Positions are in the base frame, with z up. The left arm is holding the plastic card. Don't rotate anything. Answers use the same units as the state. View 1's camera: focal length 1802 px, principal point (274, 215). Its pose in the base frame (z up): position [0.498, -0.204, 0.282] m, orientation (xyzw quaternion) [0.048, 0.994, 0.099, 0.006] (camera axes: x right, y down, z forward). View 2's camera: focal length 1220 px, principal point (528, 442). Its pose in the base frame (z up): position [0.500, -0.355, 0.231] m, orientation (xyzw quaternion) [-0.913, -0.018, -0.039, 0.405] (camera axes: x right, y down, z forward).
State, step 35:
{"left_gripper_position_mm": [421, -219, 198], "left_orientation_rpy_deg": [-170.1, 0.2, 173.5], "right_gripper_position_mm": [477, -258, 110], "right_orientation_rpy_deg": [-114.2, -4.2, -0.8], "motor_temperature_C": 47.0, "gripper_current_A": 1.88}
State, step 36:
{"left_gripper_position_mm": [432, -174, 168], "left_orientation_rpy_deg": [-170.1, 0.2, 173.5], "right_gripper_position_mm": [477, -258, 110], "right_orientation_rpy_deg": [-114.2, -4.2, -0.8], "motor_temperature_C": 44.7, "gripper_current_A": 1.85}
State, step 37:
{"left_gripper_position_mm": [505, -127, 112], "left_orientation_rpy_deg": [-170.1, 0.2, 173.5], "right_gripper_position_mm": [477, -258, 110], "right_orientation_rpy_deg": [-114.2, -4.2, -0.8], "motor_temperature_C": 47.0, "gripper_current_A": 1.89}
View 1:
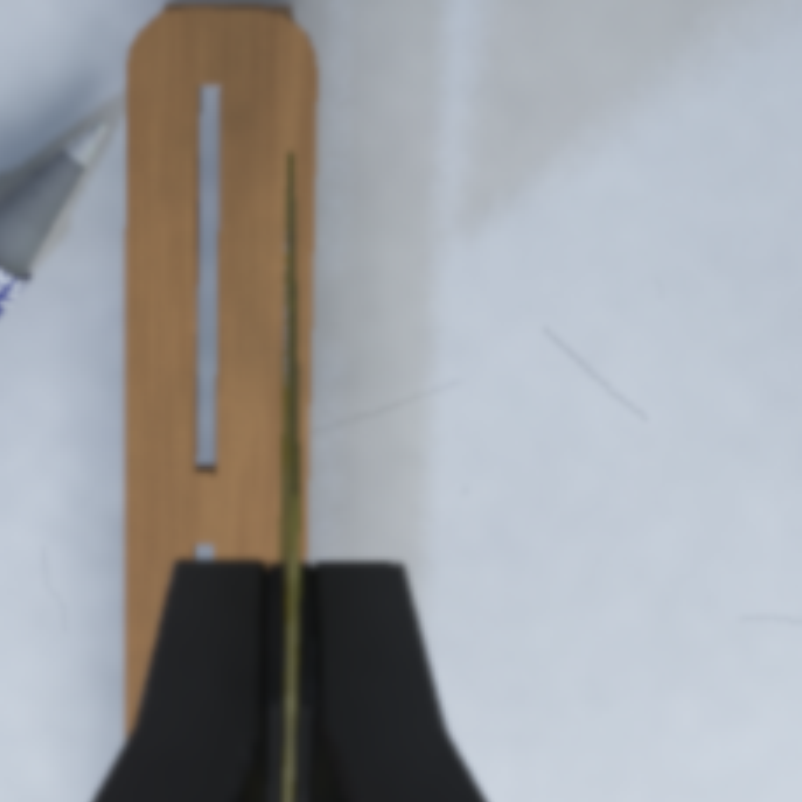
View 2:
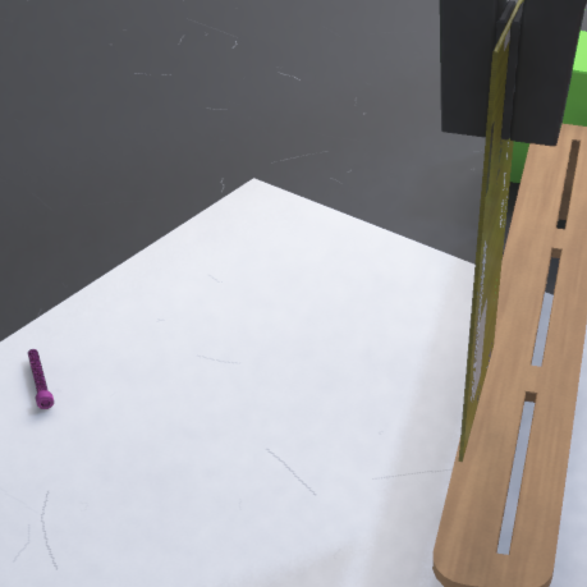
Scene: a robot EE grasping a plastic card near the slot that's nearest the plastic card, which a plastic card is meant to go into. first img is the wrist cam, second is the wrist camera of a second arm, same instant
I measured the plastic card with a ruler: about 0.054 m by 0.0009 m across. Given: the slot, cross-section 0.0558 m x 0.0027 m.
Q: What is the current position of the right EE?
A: [477, -258, 110]

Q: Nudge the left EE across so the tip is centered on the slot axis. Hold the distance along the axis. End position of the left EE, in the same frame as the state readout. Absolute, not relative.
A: [516, -133, 112]

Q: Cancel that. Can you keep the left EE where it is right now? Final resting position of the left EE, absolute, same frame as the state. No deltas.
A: [505, -127, 112]

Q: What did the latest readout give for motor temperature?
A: 47.0 C
